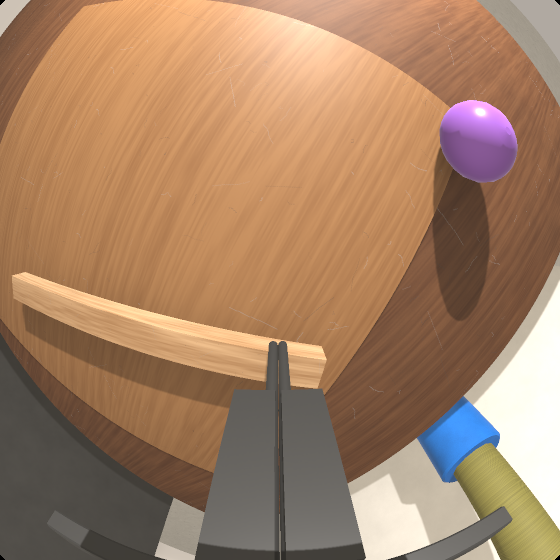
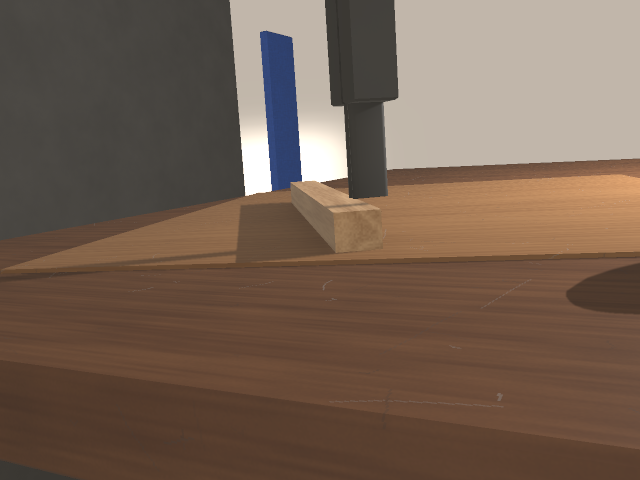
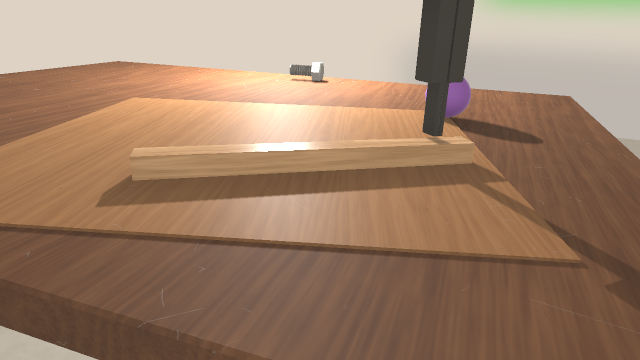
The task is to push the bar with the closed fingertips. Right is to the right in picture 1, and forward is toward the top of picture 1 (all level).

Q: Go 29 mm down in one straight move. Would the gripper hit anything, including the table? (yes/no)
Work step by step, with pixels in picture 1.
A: Path of the gripper's tip: (278, 355) to (277, 333)
Height above the table: 21 mm to -8 mm
After 4 mm, a finger hits the bar at (269, 363).
Answer: yes
